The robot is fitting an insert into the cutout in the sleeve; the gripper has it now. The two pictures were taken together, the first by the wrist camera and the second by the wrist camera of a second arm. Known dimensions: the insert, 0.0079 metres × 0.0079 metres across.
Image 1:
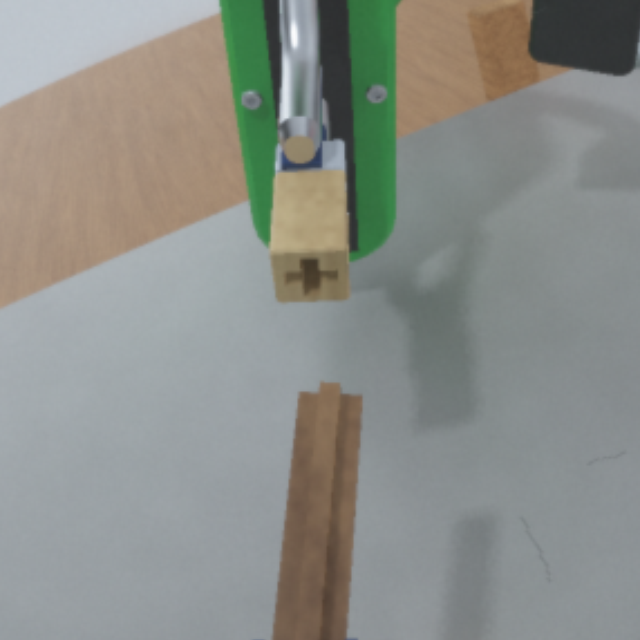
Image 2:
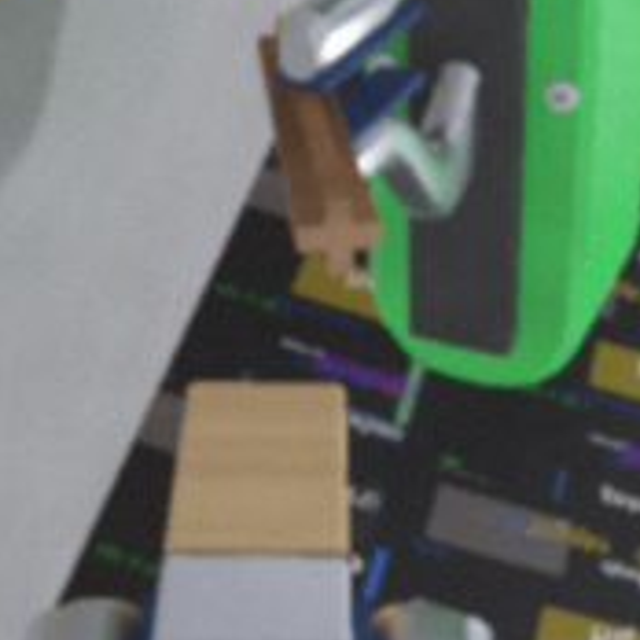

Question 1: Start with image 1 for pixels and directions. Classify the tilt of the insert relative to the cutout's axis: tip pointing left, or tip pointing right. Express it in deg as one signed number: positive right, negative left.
5
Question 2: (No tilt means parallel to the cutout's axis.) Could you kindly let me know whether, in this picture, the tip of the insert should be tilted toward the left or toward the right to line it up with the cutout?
The tip should be tilted toward the left.
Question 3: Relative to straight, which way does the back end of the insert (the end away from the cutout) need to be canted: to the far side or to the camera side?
Camera side
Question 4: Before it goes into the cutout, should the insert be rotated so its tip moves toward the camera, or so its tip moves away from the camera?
It should be rotated so its tip moves away from the camera.
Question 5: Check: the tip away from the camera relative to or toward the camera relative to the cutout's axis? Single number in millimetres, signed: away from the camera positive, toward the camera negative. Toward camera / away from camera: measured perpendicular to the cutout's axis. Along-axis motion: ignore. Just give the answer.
-6.0
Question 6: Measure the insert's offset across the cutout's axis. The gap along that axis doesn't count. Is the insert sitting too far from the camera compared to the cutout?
No
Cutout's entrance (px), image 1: [310, 277]
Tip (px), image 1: [330, 398]
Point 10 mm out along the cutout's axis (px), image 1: [310, 328]
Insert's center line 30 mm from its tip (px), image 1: [310, 635]
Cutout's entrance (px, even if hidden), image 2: [267, 440]
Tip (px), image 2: [339, 237]
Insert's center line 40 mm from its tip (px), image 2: [301, 101]
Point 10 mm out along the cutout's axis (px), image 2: [271, 367]
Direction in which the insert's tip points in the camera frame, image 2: [0.10, 0.23, -0.97]
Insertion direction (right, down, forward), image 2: [0.00, 0.32, -0.95]
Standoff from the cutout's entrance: 26.5 mm
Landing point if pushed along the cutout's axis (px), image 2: [343, 408]
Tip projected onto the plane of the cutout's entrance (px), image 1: [329, 249]
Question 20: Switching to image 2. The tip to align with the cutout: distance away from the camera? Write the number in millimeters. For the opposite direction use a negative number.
3.3
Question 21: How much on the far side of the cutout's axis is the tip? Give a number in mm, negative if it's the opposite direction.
-3.3
